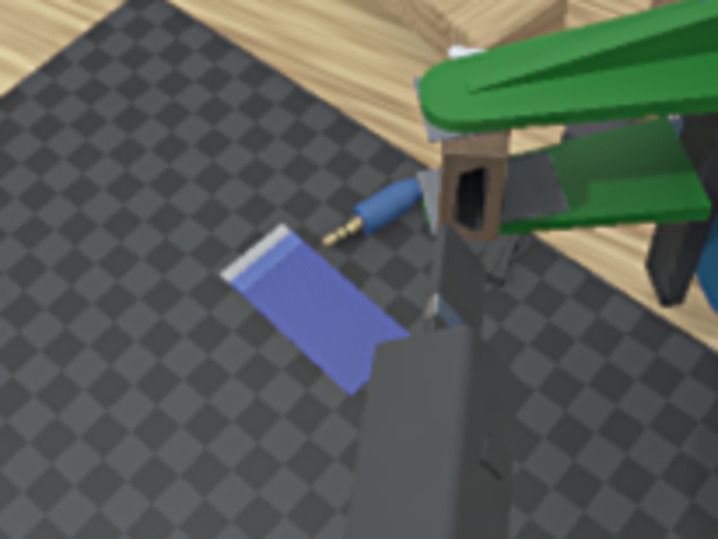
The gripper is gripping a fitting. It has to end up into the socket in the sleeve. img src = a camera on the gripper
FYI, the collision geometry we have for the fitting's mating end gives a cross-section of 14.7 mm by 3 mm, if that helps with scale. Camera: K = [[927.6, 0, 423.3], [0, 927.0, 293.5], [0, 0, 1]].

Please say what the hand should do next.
Turn the fitting 31° clockwise, as seen from its rear end. Move the fitting 1.3 mm right and 1.2 mm farther from the camera. Then push it straight in.
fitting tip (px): (460, 246)
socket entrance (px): (470, 200)
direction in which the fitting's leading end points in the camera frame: [0.11, -0.83, 0.55]
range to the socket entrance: 16.2 cm
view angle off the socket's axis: 49°
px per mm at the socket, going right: 5.8
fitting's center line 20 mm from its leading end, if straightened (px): (453, 349)
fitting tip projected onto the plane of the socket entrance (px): (463, 195)
